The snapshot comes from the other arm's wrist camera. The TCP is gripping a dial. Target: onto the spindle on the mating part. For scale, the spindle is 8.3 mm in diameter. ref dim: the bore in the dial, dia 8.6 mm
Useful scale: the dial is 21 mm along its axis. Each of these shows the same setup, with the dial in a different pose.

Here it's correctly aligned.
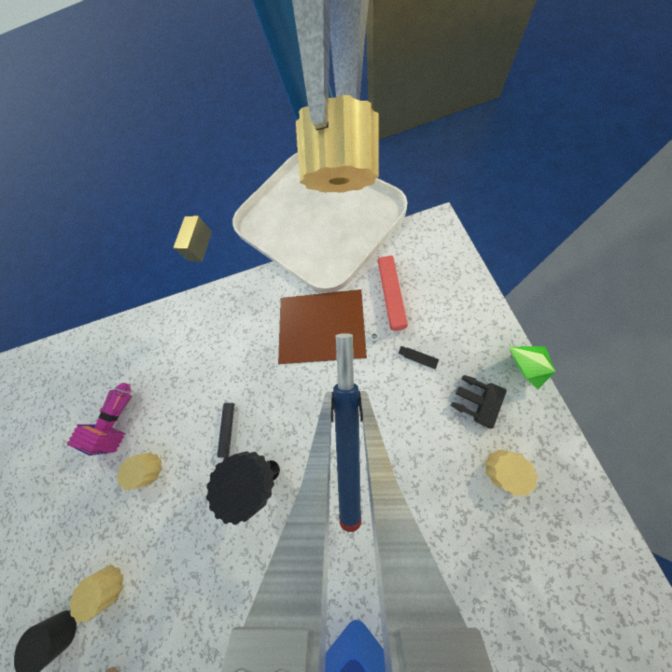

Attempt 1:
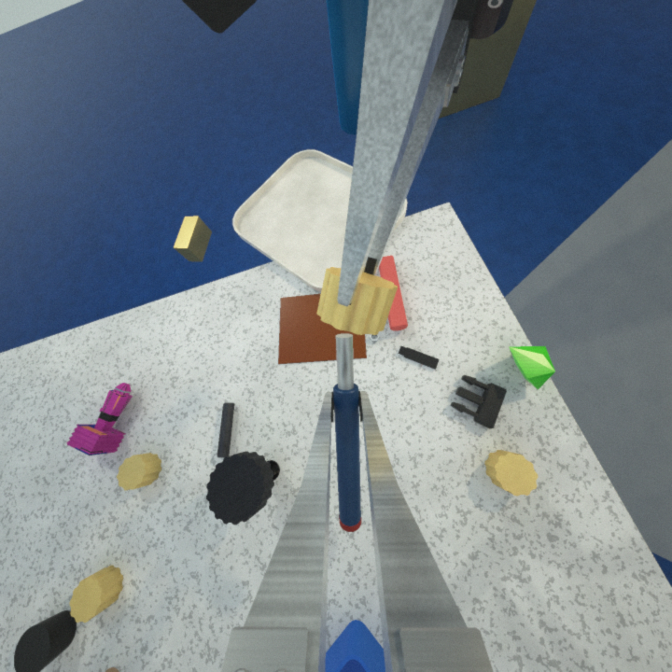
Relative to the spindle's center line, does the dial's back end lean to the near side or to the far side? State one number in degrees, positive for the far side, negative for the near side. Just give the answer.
-8.7

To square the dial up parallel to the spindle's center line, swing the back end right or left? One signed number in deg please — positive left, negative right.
15.5

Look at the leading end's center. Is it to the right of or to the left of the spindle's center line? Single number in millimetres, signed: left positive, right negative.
-3.3

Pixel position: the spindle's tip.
(344, 335)

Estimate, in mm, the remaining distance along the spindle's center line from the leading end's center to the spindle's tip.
7.6 mm

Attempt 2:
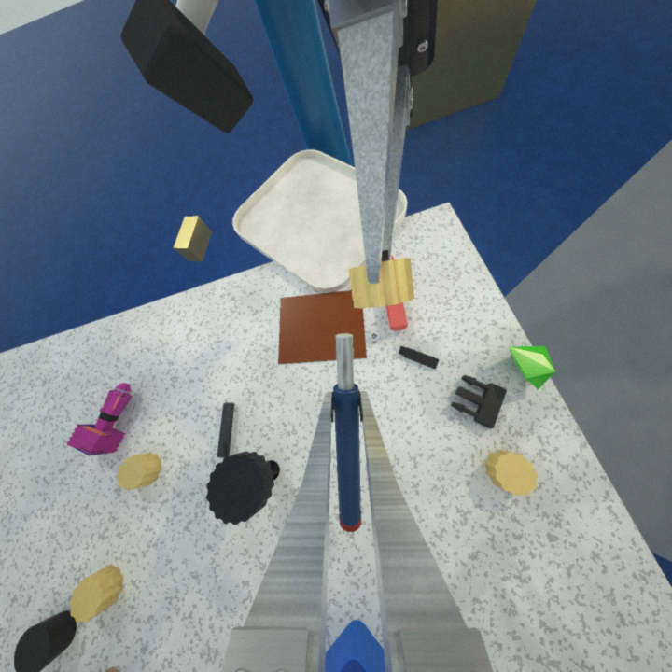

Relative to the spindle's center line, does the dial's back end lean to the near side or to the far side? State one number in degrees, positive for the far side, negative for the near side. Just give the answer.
1.5

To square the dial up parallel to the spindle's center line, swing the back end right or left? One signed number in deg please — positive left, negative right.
-7.7

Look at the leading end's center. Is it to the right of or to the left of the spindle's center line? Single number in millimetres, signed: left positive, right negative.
-20.5

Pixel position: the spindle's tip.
(344, 335)

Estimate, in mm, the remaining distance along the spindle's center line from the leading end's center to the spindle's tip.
12.7 mm

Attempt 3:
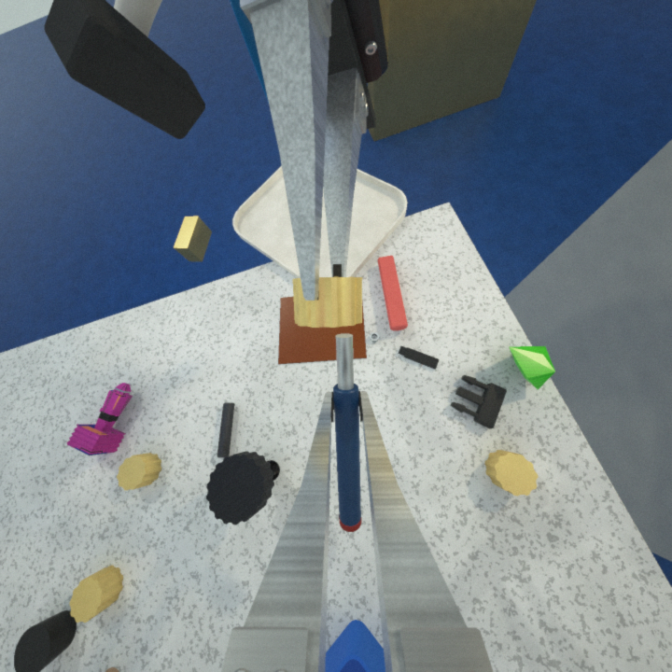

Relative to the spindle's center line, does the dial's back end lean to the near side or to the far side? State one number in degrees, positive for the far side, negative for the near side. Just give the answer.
3.4

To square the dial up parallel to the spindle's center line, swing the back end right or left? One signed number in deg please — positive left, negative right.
1.3

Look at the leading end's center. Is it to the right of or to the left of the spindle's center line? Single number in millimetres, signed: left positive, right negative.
7.3

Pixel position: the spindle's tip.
(344, 335)

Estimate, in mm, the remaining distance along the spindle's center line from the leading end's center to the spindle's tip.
6.5 mm

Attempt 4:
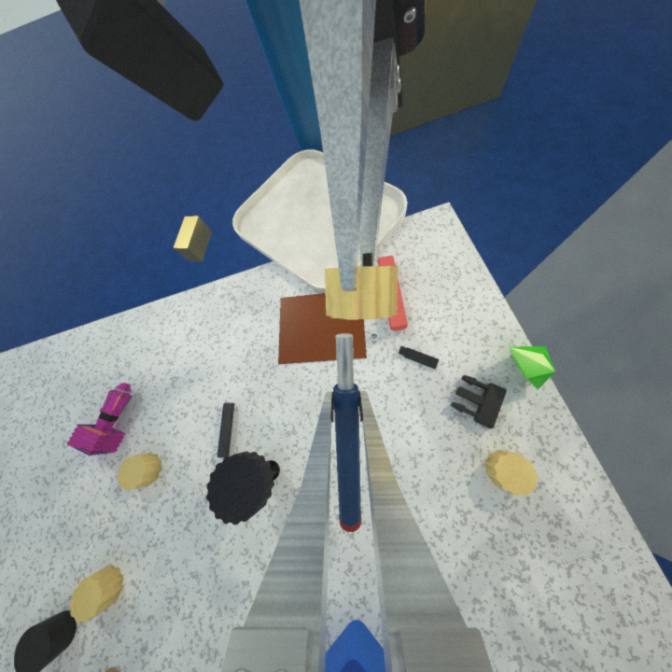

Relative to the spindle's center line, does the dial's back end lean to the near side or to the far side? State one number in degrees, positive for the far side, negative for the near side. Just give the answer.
1.5

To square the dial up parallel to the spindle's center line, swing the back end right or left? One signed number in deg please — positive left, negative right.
0.7

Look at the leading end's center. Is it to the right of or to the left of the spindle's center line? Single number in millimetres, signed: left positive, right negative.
-8.3

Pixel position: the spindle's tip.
(344, 335)

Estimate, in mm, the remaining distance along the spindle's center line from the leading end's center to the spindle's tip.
10.6 mm

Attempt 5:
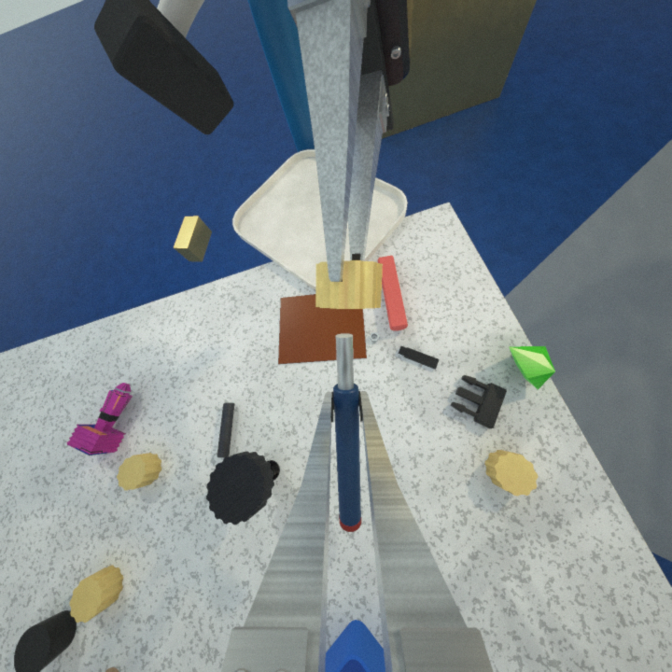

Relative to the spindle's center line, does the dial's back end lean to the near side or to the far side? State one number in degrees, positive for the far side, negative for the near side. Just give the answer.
5.2

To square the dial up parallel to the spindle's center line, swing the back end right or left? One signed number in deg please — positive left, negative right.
2.6

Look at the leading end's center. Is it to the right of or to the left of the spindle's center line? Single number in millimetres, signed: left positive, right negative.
-2.5

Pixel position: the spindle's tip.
(344, 335)

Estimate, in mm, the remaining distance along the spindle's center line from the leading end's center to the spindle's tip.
12.6 mm

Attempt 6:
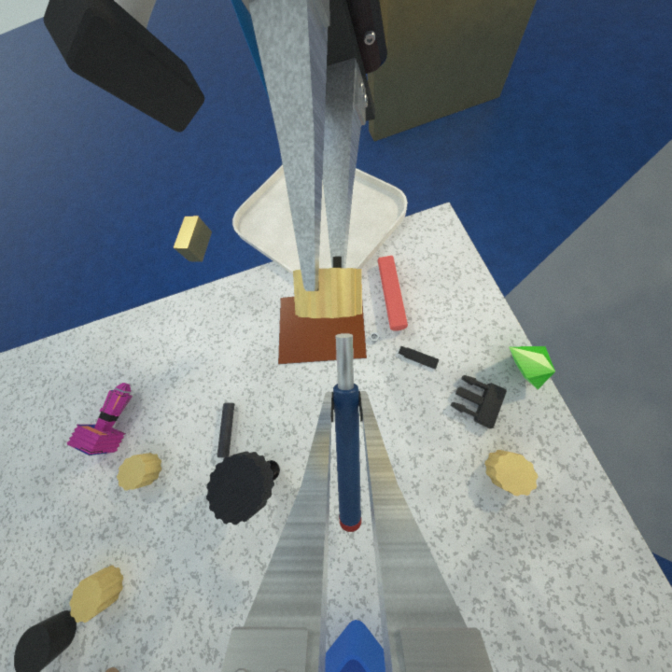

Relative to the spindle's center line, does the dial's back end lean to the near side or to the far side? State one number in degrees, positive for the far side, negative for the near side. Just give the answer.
2.5

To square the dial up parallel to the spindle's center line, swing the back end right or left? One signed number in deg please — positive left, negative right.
1.0

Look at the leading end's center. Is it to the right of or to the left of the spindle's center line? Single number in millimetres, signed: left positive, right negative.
7.1

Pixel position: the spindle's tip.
(344, 335)

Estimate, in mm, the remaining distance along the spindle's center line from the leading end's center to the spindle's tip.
10.3 mm

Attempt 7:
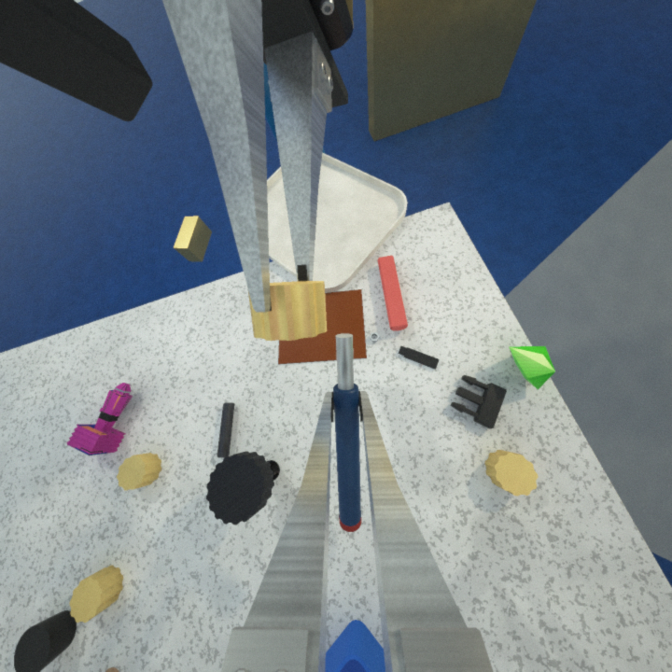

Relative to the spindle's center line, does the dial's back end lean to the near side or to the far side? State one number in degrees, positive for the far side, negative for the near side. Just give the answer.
-0.1

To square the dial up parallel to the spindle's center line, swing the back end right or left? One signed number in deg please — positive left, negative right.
0.0

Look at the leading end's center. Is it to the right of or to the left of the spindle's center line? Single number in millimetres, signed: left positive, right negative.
24.6

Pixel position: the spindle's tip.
(344, 335)

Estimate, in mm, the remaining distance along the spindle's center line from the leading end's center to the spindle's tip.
5.5 mm
